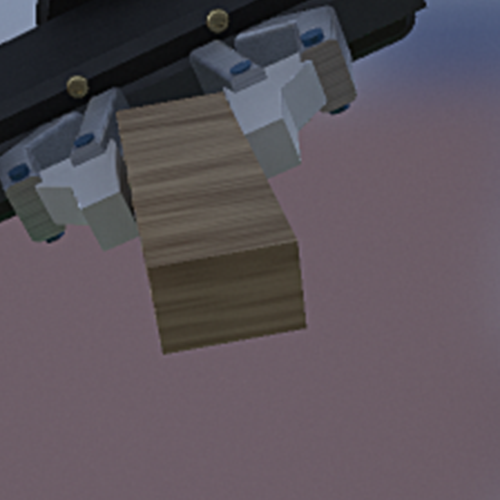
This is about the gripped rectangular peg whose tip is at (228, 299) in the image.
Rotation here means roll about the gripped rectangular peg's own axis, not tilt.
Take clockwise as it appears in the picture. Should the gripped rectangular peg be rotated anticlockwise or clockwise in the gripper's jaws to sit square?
Anticlockwise
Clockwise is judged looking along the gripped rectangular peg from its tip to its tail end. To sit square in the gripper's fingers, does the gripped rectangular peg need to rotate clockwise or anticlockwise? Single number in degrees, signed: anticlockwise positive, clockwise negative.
15
